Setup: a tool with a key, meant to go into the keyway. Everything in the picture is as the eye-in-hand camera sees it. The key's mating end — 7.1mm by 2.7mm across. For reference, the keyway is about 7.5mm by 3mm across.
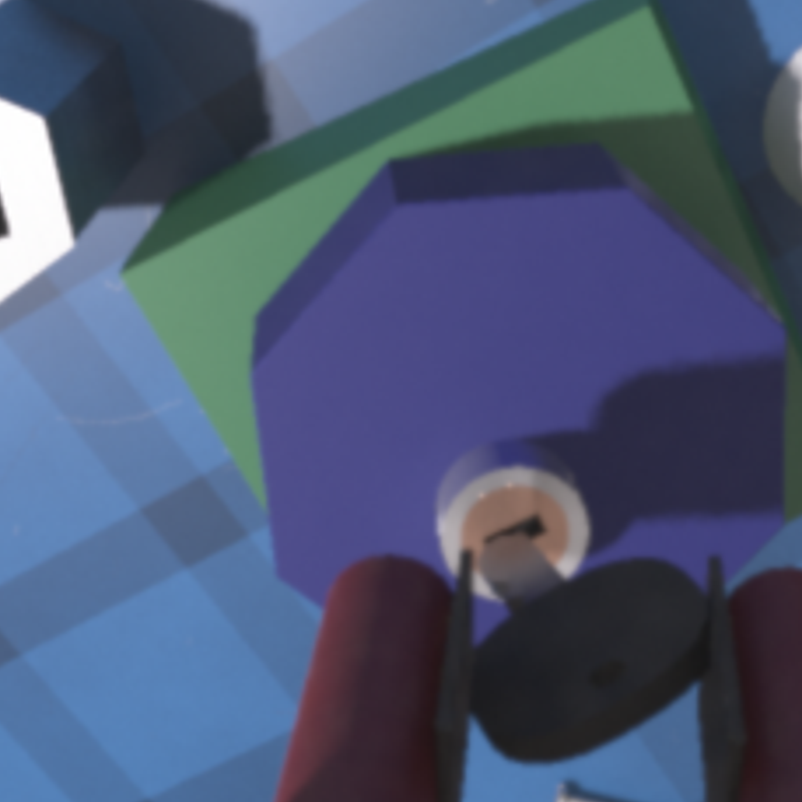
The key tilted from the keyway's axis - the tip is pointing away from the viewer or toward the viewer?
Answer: Away
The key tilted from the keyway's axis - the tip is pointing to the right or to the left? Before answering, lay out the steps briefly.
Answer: Tip at (496, 550)
30 mm back along its center line: (581, 648)
If it were straight, that would be at (525, 677)
The difference has a component of 61.0 px to the right
At about 9.73 px/mm, that's 61.0 / 9.73 = 6.3 mm
Its back end leans asin(6.3 / 30) = 12° that way, so its tip points to the left
So: Left
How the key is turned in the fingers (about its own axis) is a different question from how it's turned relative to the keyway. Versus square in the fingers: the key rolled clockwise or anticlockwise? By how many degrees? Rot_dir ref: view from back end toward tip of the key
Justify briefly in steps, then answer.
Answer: Across its tip, its midline runs from (488, 554) to (504, 545)
Square in the fingers, that would run from (487, 550) to (505, 549)
So it's rolled about 28° anticlockwise
So: Anticlockwise, 28°
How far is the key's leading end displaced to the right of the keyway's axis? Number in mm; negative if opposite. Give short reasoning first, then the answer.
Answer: Tip at (496, 550), keyway at (515, 535)
Gap along the axis ≈ 1.4 mm
Pushed straight in, it lands at (495, 544)
Its miss has a component of 21.3 px to the left
Scale that way ≈ 8.4 px/mm
Offset = 21.3 / 8.4 = 2.5 mm
So: -2.5
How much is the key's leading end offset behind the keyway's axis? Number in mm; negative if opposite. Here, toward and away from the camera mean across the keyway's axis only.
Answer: 0.6
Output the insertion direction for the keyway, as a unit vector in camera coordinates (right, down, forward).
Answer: [-0.12, -0.43, 0.89]
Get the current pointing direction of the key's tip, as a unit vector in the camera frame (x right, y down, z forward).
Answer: [-0.31, -0.33, 0.89]
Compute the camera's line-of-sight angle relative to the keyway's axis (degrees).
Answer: 26°
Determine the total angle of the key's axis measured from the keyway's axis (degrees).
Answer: 12°
